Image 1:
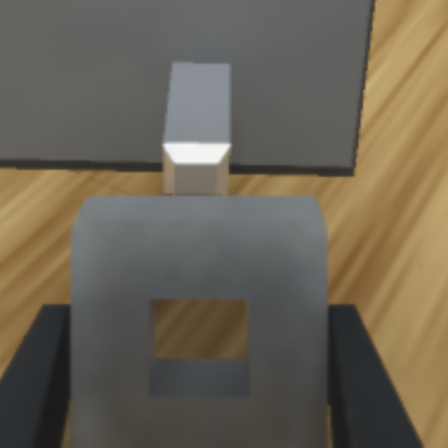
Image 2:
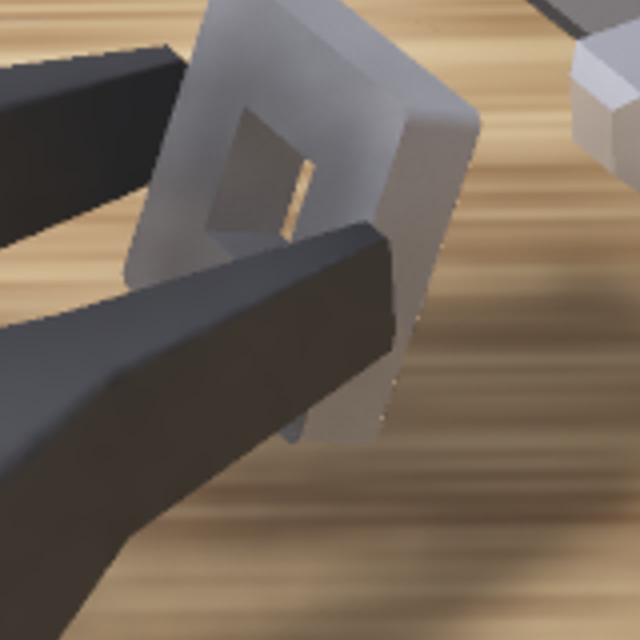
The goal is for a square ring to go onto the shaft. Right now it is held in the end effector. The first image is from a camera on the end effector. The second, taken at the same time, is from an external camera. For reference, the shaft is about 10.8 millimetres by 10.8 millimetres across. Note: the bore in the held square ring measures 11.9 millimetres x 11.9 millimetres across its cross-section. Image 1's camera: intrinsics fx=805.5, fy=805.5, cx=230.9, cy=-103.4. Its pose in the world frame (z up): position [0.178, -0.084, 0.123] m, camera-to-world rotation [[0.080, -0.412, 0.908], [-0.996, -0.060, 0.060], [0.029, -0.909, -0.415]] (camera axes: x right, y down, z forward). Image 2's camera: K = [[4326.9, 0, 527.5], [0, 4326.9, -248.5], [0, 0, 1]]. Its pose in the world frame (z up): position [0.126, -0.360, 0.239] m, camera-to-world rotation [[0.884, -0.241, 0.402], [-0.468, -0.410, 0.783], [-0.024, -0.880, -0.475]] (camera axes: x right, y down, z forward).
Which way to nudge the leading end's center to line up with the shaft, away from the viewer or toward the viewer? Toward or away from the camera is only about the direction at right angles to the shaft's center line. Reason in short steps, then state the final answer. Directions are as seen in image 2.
Image 2: leading end at (335, 203), shaft at (591, 125)
Image 1: leading end at (201, 313), shaft at (195, 178)
Let g be the gap along the axis, d the offset away from image 2's camera, and s the offset downward in image 2
s ≈ -1.4 mm
In image 2 it looks 23.0 mm out along the axis: 0.89 g + 0.45 d = 23.0
In image 1 it looks 1.7 mm across the axis (right is positive): -0.77 d + 0.64 s = 1.7
Solving: g = 27.5 mm, d = -3.4 mm
Answer: Away

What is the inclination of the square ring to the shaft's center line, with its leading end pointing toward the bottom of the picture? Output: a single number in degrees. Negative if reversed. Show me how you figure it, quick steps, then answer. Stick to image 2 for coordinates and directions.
Leading end at (335, 203)
10 mm back along its center line: (239, 197)
If it were straight, that would be at (233, 241)
The difference has a component of 38.6 px toward the top of the picture
At about 11.84 px/mm, that's 38.6 / 11.84 = 3.3 mm
Its rear end leans asin(3.3 / 10) = 19° that way, so its leading end points toward the bottom of the picture
Answer: 19

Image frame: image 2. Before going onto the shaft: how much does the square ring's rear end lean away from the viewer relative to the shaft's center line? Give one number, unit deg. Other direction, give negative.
-15

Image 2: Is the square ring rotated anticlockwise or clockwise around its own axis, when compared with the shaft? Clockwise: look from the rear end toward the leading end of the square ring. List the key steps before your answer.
Across its leading end, its midline runs from (281, 365) to (390, 38)
Matched to the shaft, that would run from (279, 362) to (392, 40)
So it's rolled about 2° anticlockwise
Answer: Anticlockwise
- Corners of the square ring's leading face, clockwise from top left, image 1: (82, 195), (319, 194), (319, 431), (82, 432)
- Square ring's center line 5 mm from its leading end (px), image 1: (200, 334)
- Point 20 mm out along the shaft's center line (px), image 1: (189, 282)
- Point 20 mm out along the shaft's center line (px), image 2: (400, 196)
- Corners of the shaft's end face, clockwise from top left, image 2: (570, 76), (612, 110), (613, 175), (571, 140)
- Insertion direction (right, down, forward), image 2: [0.84, -0.27, 0.46]
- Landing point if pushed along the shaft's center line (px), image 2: (602, 104)
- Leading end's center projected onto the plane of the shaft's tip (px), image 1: (207, 163)
